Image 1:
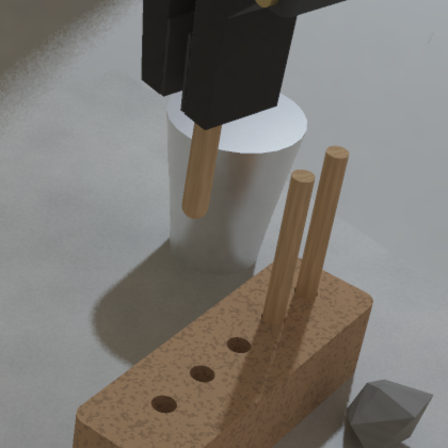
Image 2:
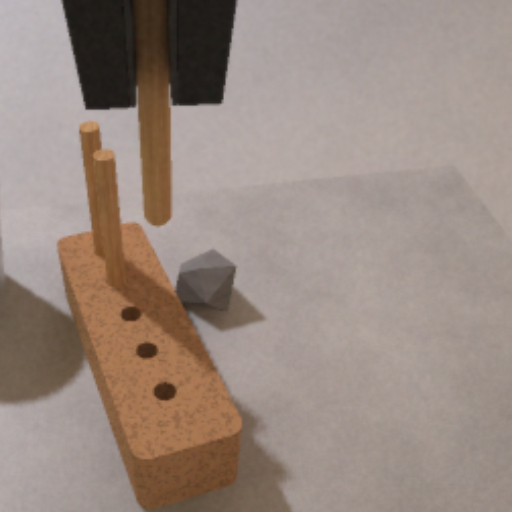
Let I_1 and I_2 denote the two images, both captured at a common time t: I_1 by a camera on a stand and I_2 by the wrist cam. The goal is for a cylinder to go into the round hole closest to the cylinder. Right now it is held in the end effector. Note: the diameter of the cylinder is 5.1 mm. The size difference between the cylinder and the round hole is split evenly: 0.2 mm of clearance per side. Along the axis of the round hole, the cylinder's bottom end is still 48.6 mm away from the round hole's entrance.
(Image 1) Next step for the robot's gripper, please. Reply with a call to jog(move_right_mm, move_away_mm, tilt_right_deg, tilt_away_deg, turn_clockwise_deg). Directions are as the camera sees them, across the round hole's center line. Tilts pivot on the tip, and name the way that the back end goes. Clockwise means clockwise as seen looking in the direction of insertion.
jog(0.2, 0.1, 0, 0, 0)
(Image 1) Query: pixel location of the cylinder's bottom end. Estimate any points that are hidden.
[193, 216]
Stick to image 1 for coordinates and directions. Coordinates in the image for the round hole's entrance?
[164, 404]
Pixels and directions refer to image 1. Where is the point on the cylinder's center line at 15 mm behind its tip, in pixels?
[204, 150]
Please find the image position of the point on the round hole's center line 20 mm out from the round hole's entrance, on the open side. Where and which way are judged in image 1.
[175, 331]
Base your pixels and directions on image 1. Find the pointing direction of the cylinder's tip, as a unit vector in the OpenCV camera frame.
[-0.06, 0.80, 0.60]
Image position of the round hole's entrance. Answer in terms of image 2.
[164, 391]
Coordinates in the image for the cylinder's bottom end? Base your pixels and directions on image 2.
[158, 223]
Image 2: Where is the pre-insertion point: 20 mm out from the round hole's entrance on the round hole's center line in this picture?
[162, 332]
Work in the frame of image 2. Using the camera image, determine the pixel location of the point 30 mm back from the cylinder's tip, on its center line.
[152, 58]
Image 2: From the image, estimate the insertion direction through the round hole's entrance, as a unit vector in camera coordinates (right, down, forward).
[0.04, 0.68, 0.73]
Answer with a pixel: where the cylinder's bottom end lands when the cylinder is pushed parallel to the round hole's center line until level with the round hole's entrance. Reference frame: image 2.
[164, 392]
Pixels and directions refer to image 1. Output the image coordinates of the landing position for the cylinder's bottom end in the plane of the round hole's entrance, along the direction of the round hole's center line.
[163, 404]
